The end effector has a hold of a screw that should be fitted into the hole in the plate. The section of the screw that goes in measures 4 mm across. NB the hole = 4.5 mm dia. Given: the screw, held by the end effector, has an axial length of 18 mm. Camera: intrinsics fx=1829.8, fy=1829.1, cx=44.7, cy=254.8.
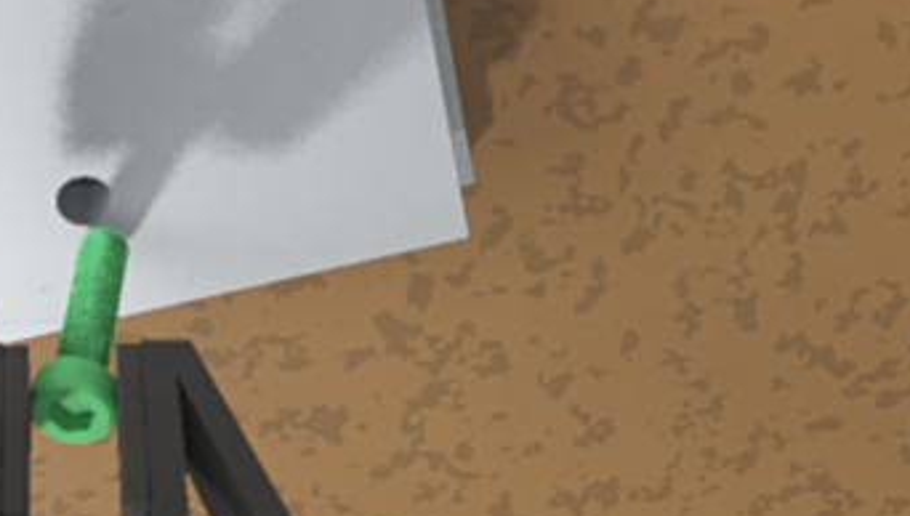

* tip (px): (104,246)
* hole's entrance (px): (84,201)
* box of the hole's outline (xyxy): [55, 176, 113, 226]
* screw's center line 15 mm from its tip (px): (77,381)
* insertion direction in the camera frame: [0.00, -0.54, 0.84]
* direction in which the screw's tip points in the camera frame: [0.15, -0.64, 0.75]
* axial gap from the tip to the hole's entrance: 1.6 mm
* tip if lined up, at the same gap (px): (85,211)
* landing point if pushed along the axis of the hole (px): (104,236)
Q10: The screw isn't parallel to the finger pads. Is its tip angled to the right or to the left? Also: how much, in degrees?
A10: right, 9 deg
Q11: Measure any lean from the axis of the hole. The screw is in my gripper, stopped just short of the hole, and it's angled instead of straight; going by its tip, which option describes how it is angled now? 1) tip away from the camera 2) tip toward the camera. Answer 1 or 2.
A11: 2
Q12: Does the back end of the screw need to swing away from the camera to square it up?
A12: No
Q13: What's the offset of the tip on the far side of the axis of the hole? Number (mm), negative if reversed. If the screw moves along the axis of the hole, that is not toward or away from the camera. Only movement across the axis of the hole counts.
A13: 3.2
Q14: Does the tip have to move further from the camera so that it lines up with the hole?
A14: no
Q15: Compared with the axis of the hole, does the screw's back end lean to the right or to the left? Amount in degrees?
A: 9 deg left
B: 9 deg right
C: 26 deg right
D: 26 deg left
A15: A
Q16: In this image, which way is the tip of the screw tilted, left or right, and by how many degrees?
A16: Right, 9 degrees
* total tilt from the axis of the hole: 12 deg
